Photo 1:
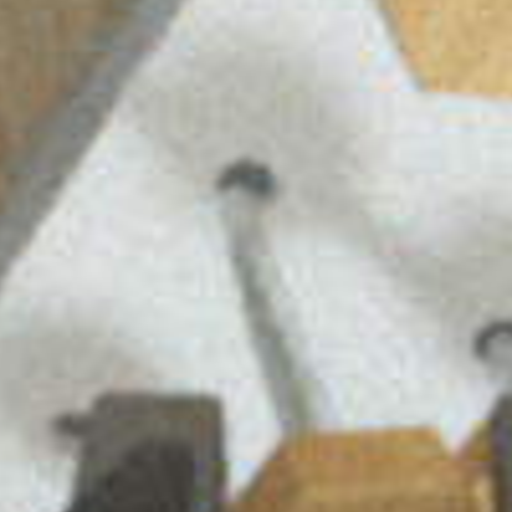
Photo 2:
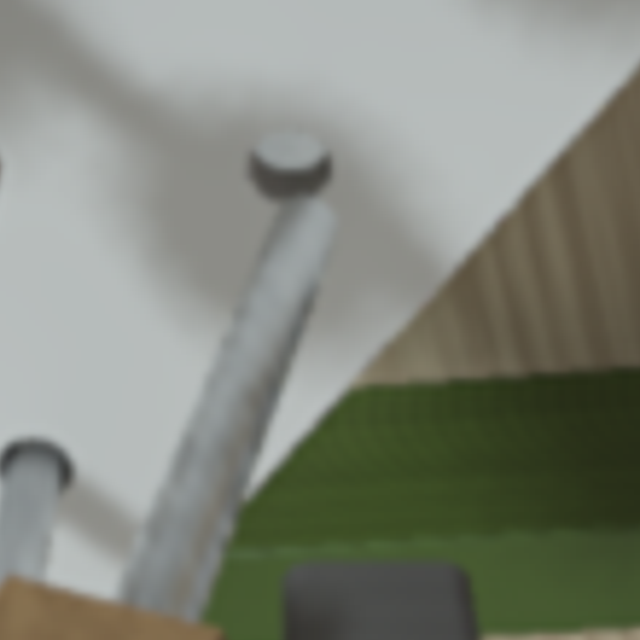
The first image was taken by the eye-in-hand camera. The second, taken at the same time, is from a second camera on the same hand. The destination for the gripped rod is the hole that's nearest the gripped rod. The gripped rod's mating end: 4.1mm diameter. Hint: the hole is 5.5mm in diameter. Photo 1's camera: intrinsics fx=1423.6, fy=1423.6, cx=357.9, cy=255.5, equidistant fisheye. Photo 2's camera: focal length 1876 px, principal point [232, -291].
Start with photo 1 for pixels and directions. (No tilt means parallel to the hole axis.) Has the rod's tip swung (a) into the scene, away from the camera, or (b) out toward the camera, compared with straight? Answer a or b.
b
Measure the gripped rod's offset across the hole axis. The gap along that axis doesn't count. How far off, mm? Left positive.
1.2 mm
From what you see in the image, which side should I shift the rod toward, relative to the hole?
The right
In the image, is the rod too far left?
Yes
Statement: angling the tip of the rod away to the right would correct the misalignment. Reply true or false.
true
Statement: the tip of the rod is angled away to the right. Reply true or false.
false
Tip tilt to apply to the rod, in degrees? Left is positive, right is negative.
-11.9°
